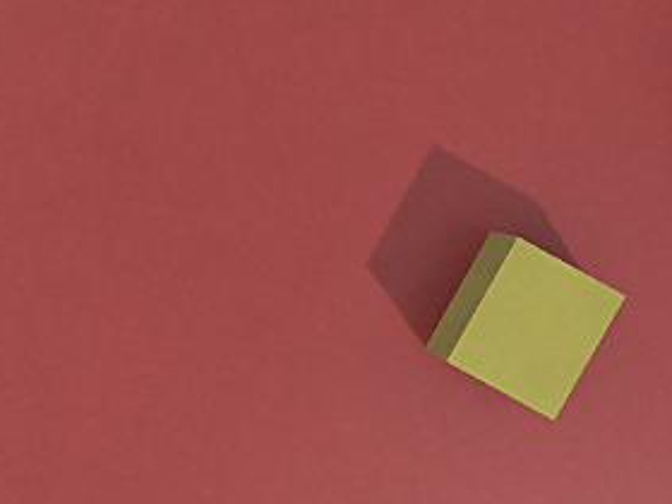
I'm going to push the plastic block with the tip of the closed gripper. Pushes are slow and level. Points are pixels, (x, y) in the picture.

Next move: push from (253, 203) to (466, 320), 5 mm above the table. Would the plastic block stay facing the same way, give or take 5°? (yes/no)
no
